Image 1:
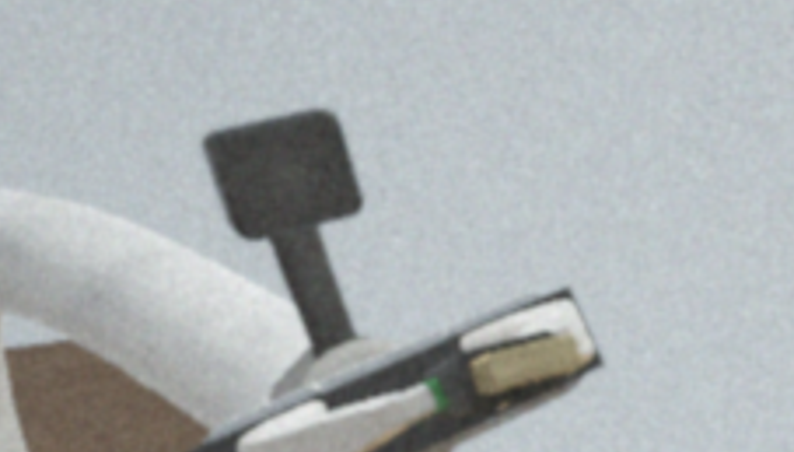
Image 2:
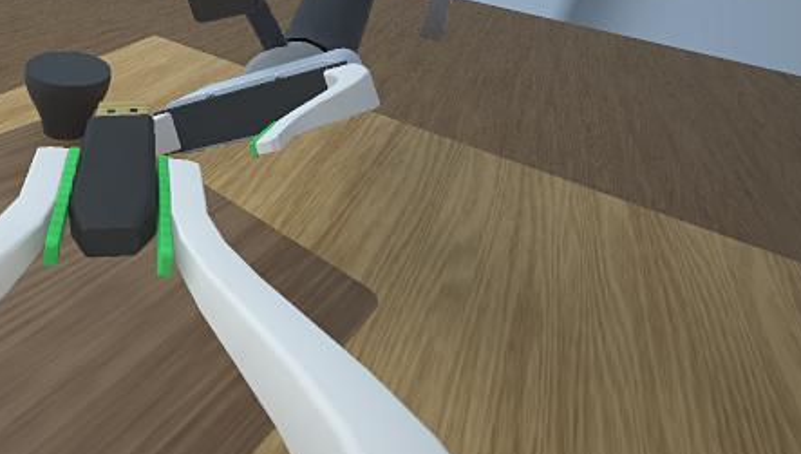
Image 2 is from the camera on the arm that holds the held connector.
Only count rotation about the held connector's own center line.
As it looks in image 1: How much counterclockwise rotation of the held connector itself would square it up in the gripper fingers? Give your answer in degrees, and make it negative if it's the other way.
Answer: +9

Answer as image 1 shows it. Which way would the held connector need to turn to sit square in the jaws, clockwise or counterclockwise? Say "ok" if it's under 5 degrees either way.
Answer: Counterclockwise
